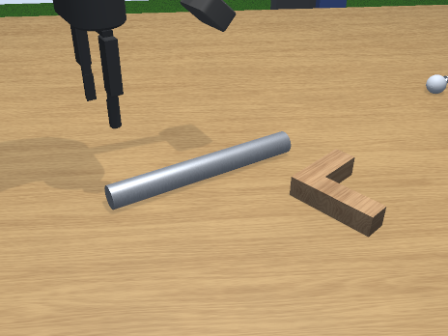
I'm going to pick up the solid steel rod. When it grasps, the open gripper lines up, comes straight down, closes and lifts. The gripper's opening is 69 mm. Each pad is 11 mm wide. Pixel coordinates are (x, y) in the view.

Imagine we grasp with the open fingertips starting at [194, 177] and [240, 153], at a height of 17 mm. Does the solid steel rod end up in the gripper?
No.
